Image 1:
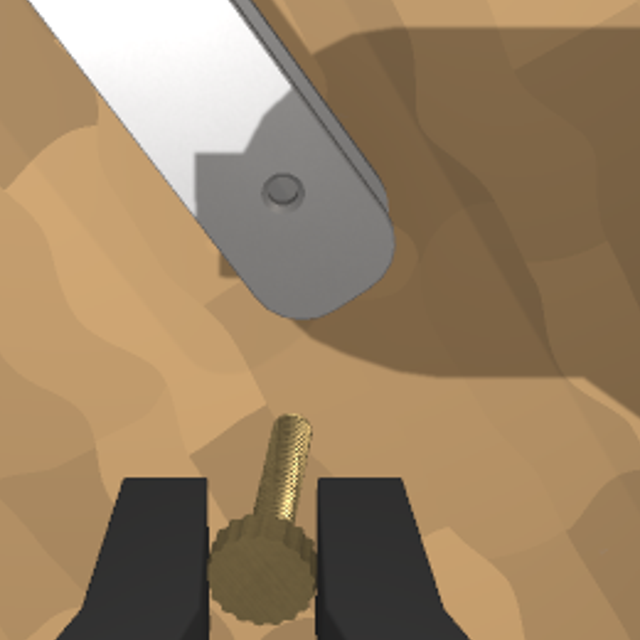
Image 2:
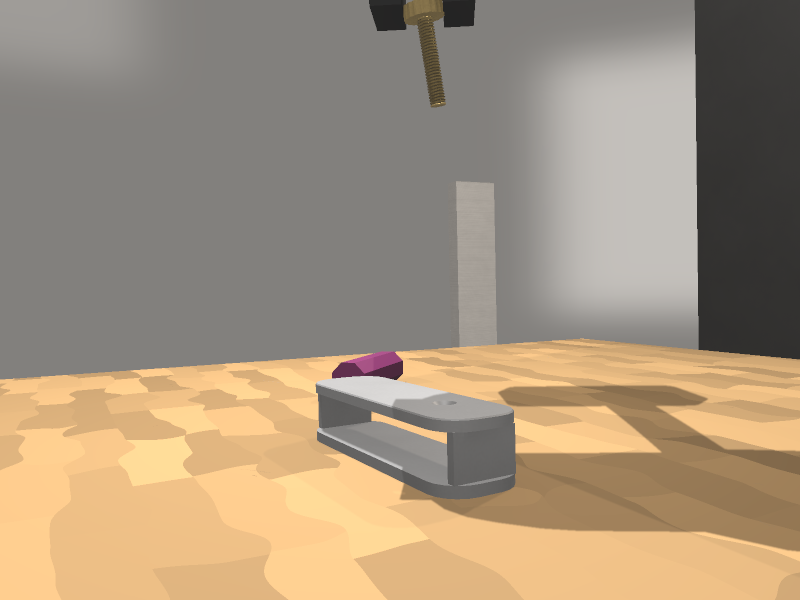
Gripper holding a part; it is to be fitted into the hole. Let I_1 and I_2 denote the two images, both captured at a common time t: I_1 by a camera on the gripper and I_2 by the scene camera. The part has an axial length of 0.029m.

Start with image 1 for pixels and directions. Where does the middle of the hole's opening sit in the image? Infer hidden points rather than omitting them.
(283, 193)
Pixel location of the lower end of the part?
(292, 429)
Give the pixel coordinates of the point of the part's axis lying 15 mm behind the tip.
(277, 501)
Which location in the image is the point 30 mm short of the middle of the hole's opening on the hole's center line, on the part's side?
(285, 258)
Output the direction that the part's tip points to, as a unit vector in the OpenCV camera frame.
[0.14, -0.43, 0.89]
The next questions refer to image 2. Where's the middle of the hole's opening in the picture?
(444, 402)
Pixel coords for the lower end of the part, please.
(438, 105)
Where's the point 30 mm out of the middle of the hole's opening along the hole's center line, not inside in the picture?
(442, 302)
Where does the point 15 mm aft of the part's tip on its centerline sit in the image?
(430, 54)
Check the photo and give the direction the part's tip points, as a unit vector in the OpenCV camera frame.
[0.17, 0.98, 0.12]
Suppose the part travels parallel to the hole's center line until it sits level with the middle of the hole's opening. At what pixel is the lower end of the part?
(444, 402)
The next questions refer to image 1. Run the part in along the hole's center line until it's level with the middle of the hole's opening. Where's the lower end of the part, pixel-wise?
(283, 188)
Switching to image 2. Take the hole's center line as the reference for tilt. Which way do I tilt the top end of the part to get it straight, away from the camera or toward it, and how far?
Away from the camera, 6 degrees
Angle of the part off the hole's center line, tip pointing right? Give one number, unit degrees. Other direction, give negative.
8
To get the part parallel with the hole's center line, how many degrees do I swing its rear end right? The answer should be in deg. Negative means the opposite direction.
8
